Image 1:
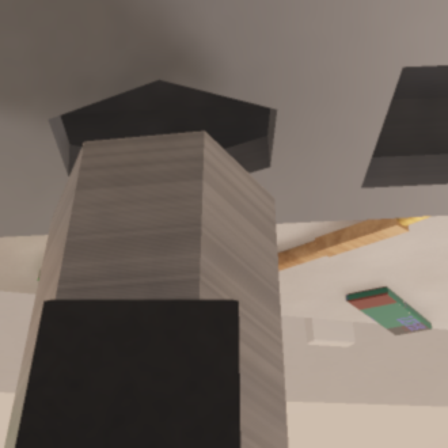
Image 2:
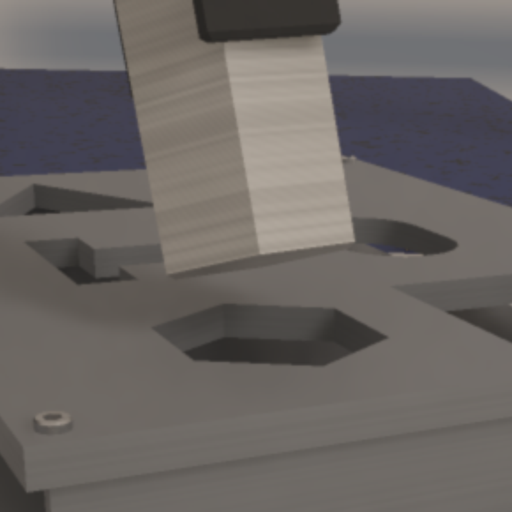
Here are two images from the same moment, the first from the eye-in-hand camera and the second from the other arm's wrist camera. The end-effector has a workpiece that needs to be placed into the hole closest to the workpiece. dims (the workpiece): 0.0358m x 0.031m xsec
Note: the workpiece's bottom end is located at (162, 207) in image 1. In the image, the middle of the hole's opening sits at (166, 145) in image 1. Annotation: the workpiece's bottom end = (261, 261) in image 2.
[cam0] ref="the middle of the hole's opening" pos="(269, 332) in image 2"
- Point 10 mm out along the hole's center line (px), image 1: (167, 199)
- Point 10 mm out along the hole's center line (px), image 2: (269, 274)
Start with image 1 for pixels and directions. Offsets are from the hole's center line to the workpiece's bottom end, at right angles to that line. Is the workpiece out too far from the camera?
No
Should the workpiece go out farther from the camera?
Yes
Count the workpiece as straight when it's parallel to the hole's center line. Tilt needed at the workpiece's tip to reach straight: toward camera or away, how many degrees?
Toward, 19°
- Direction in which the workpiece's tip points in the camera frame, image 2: [0.17, 0.97, 0.16]
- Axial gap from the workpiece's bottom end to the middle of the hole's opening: 12.0 mm
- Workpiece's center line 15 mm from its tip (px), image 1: (156, 284)
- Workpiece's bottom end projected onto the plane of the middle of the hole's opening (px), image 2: (260, 330)
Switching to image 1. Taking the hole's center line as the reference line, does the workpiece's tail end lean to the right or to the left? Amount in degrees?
Left, 4°
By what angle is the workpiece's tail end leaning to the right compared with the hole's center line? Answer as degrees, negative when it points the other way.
-4
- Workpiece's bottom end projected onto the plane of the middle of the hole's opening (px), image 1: (160, 140)
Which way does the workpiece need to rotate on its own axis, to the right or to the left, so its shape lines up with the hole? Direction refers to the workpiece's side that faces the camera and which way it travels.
Left
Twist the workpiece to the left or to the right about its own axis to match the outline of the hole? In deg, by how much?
Left, 23°
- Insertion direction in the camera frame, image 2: [-0.02, 0.91, 0.42]
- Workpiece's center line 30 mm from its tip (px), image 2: (229, 78)
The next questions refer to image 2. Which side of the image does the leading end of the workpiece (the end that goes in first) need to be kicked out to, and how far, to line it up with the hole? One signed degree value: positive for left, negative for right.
11°
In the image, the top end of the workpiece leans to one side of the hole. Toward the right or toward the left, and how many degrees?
Toward the left, 11°
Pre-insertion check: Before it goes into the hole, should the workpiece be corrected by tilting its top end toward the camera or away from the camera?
Its top end should be tilted 16° toward the camera.
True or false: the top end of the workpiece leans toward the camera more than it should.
False
